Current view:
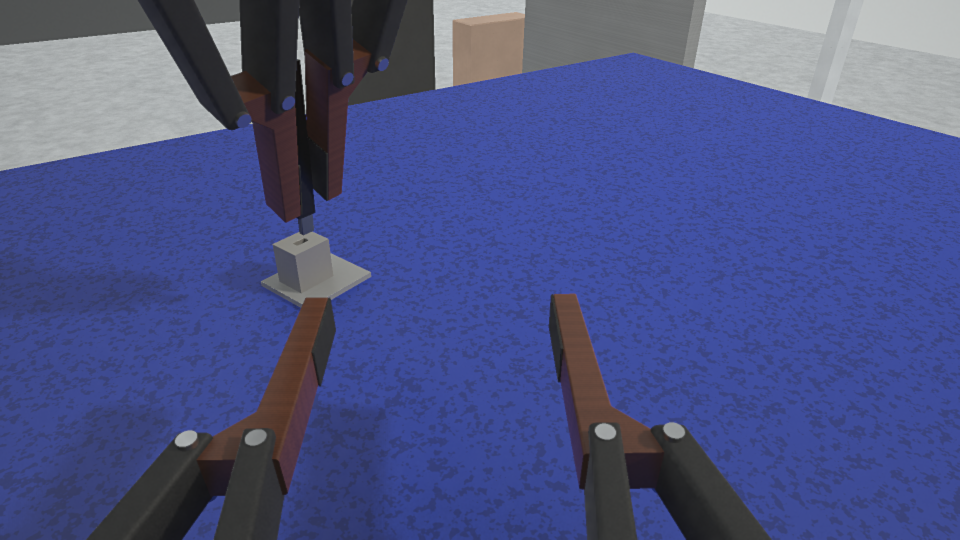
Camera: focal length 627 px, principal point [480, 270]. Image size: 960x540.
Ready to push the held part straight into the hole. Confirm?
No. Move the held part 3.0 mm left and 28.7 mm to the far side. Then guide it straight in.
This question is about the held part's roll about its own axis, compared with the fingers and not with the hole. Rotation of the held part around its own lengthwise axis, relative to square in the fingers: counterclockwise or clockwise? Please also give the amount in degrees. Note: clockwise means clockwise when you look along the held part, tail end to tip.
Can't tell exactly from this view: somewhere between 22° clockwise and 10° counterclockwise. I'd look again from closer, or from another side.
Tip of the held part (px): [306, 232]
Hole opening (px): [300, 241]
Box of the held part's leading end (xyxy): [298, 228, 314, 235]
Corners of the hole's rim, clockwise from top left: [292, 243], [304, 237], [308, 240], [297, 245]
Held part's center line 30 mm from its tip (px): [298, 159]
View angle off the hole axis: 62°
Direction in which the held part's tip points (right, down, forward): [-0.05, 0.84, 0.54]
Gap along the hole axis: 19.3 mm
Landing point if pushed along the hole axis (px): [313, 273]
